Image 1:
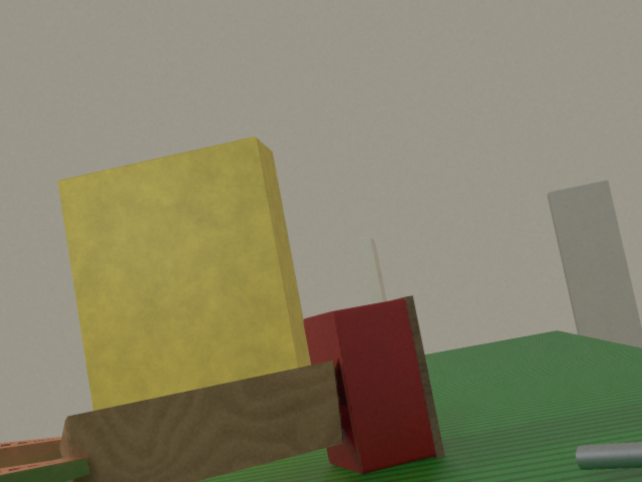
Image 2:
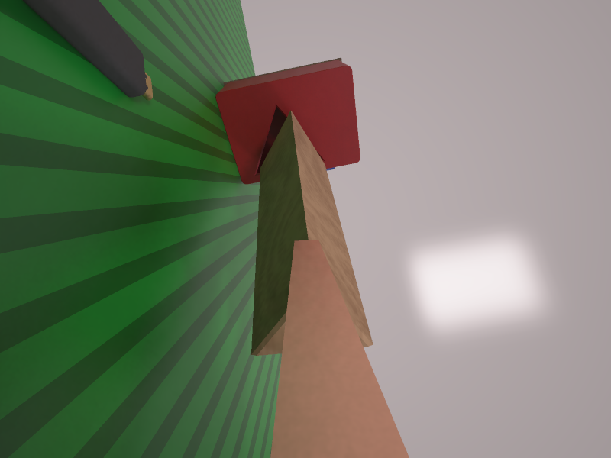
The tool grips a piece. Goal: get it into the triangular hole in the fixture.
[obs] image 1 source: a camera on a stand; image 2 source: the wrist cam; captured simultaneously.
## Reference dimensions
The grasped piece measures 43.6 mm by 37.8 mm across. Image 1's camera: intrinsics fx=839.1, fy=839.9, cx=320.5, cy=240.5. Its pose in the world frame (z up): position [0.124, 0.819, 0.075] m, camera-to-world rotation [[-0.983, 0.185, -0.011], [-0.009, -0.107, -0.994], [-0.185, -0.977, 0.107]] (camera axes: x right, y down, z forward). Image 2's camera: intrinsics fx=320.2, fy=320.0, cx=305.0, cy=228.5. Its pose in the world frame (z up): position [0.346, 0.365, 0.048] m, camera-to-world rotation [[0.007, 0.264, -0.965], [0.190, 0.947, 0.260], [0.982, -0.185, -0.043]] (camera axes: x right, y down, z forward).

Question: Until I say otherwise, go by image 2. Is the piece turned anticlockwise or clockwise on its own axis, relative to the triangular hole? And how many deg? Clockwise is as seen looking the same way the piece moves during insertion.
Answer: Clockwise, 9°

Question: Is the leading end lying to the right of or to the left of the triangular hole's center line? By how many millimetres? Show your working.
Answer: Leading end at (292, 148), triangular hole at (285, 148)
Gap along the axis ≈ 4.5 mm
Pushed straight in, it lands at (292, 146)
Its miss has a component of 6.7 px to the right
Scale that way ≈ 1.5 px/mm
Offset = 6.7 / 1.5 = 4.5 mm
So: Right, 4.5 mm

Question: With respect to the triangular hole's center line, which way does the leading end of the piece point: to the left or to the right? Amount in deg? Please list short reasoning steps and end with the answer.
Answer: Leading end at (292, 148)
50 mm back along its center line: (297, 189)
If it were straight, that would be at (294, 178)
The difference has a component of 1.7 px to the right
At about 1.9 px/mm, that's 1.7 / 1.9 = 0.9 mm
Its rear end leans asin(0.9 / 50) = 1° that way, so its leading end points to the left
So: Left, 1°

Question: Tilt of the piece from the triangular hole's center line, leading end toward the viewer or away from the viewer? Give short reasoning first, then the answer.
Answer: If it were straight, the piece would be seen about 18° from end-on
It's seen about 26° from end-on
Its rear end leans 26 - 18 = 8° away from the viewer, so its leading end points toward the viewer
So: Toward
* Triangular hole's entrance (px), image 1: (339, 404)
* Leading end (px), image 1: (329, 397)
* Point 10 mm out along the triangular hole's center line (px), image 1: (321, 408)
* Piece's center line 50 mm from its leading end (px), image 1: (241, 418)
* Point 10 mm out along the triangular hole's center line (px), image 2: (285, 153)
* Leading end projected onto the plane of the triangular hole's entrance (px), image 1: (337, 396)

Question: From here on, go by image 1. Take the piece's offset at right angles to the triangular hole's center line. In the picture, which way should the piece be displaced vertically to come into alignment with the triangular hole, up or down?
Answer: Down

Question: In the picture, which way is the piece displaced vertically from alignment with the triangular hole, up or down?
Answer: Up
